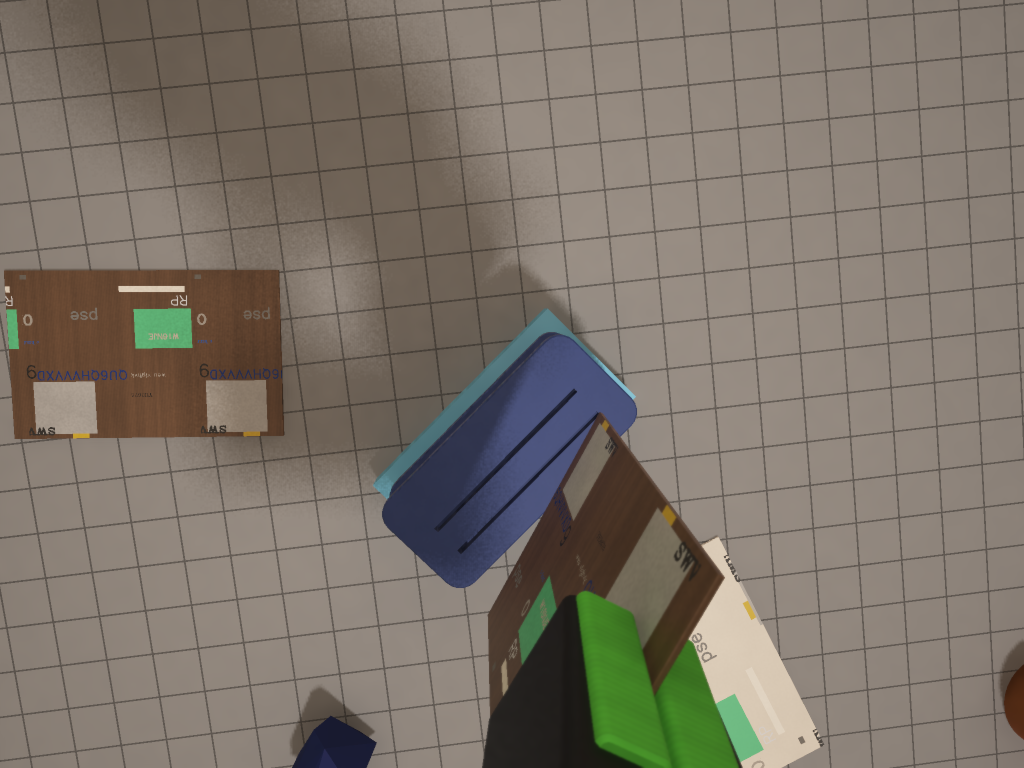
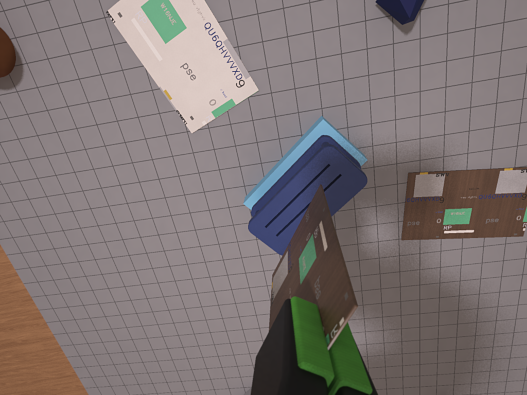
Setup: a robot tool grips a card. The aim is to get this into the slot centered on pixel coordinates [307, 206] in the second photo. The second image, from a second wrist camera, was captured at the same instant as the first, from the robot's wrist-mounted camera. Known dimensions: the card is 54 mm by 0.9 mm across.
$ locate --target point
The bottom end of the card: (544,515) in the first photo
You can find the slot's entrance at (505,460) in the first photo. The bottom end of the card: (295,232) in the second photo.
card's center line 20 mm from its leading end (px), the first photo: (552,550)
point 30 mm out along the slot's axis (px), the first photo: (511,486)
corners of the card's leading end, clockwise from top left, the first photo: (596,417), (600,418), (493,610), (490,609)
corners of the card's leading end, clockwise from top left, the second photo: (318,186), (320,187), (275,273), (273,272)
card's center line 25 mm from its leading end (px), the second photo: (297,259)
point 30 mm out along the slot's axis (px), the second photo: (310,233)
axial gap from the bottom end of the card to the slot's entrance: 37.0 mm
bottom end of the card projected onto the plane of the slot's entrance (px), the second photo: (294,199)
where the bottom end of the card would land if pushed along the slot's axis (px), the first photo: (531,478)
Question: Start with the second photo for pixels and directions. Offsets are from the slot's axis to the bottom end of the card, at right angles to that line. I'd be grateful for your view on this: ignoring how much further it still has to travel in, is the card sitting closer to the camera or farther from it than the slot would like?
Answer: closer
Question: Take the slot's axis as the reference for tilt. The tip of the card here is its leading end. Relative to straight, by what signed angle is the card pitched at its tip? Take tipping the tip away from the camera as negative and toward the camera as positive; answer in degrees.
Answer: -4°
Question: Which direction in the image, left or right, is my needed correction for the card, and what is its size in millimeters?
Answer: Right, 7.0 mm
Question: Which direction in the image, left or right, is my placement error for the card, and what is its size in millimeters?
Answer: Left, 7.0 mm
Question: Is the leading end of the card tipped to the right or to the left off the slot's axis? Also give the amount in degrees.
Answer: 1° left
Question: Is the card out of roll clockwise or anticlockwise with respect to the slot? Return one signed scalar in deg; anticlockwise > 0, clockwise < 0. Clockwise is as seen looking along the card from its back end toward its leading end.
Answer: 17
